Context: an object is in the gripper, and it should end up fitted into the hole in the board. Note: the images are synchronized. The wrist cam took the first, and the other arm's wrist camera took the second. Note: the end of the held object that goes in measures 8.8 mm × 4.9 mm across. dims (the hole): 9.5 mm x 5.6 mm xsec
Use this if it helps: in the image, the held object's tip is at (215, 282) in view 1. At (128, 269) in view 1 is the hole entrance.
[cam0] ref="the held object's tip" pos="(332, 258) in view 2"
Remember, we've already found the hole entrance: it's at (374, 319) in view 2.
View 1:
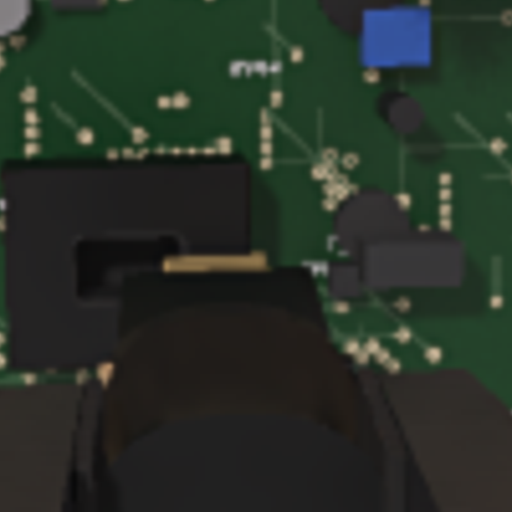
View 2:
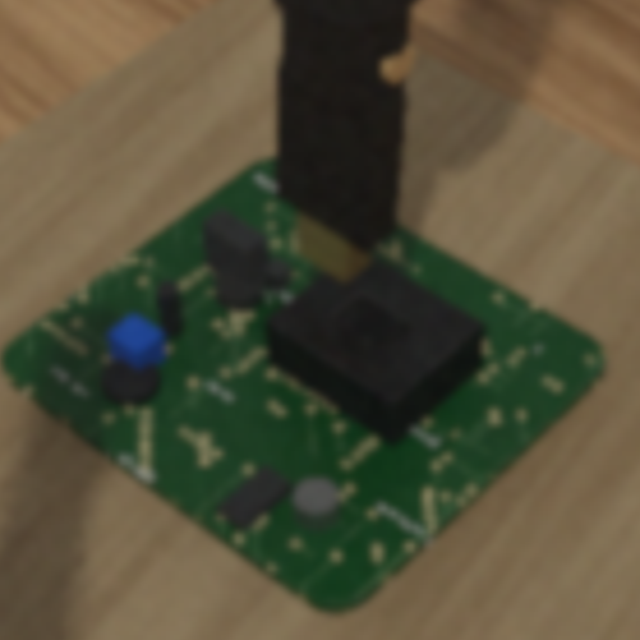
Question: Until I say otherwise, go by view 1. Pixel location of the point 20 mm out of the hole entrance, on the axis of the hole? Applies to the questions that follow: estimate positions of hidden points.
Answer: (138, 311)
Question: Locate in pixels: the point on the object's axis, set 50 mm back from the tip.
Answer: (231, 442)
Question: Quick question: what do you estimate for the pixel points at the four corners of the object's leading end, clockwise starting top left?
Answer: (166, 258), (263, 254), (264, 307), (168, 310)
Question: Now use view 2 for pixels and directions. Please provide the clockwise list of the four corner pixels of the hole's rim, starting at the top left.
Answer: (332, 314), (361, 291), (416, 324), (387, 349)
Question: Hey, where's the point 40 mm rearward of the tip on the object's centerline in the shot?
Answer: (345, 15)
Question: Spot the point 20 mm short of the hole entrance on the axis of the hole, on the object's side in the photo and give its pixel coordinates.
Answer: (371, 207)
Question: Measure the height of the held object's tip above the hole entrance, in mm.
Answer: 6.2 mm
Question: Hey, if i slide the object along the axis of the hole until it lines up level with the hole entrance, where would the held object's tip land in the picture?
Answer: (333, 292)
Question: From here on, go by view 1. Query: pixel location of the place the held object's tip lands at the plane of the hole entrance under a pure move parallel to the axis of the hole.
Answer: (210, 270)
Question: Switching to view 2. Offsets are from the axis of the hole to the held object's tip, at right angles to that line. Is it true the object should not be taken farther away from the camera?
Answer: Yes
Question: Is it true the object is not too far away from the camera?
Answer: No
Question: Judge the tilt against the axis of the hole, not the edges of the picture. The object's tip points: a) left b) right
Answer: a
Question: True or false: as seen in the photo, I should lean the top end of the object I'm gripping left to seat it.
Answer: True
